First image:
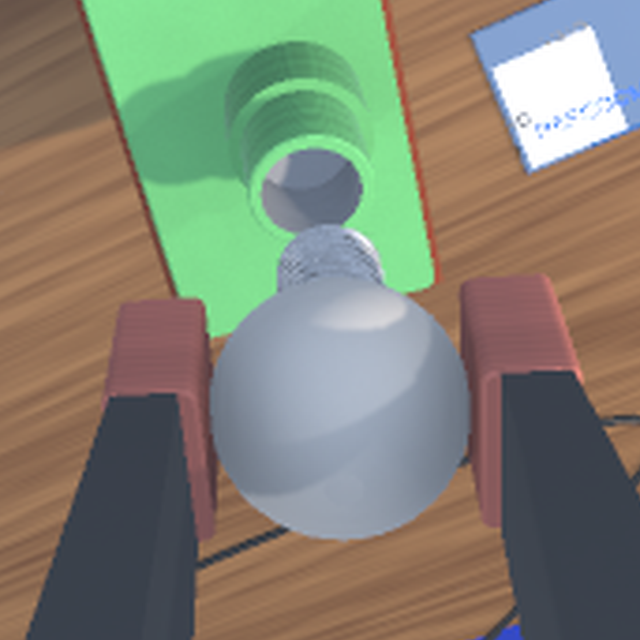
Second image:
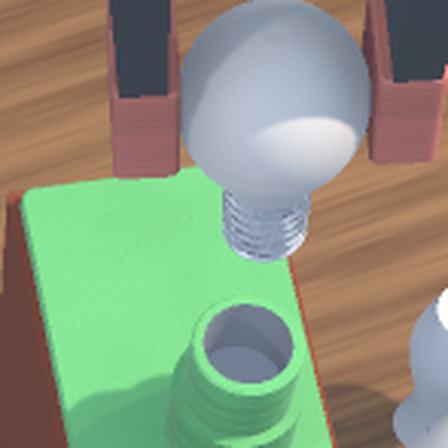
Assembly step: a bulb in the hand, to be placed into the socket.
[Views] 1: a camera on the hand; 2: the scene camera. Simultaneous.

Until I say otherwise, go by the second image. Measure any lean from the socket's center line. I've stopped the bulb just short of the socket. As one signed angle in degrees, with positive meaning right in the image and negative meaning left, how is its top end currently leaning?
-6°
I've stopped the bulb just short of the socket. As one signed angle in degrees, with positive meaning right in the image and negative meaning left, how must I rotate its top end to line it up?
6°
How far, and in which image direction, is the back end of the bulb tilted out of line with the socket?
6° to the left
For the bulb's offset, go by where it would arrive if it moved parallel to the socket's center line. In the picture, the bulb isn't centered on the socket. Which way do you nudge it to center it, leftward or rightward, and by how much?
Rightward, 1.7 mm
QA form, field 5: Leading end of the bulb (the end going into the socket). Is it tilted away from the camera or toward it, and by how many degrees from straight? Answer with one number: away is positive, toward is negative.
-3°
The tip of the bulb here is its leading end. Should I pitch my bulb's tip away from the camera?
Yes.
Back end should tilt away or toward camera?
toward
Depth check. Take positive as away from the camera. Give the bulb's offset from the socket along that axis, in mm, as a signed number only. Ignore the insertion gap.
+4.7
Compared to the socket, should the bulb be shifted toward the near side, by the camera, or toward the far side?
Toward the near side, 4.7 mm.
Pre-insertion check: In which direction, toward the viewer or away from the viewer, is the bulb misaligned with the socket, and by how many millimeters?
Away from the viewer, 4.7 mm
